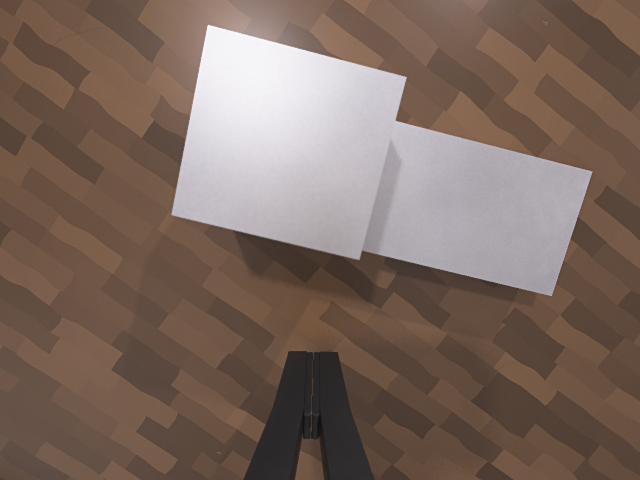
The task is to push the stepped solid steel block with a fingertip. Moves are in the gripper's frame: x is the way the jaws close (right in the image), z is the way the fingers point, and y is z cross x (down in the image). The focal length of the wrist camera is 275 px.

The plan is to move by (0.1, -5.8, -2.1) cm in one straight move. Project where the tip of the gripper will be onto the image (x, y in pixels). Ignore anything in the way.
(318, 236)

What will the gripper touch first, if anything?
The stepped solid steel block
